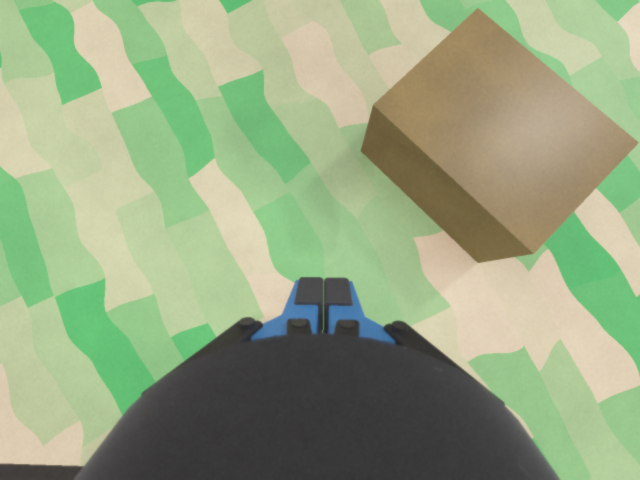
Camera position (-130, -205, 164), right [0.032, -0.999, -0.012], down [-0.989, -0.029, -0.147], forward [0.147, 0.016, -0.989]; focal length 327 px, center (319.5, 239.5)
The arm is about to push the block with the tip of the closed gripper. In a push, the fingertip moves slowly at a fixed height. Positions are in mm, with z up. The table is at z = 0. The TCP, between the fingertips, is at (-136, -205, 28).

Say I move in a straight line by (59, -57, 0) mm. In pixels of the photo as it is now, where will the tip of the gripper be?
(458, 167)

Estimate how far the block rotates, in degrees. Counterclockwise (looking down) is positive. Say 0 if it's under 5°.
0

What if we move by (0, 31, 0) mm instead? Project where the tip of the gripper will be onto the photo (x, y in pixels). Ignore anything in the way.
(248, 299)

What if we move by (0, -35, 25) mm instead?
(429, 308)

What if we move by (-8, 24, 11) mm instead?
(258, 322)

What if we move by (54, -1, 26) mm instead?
(331, 151)
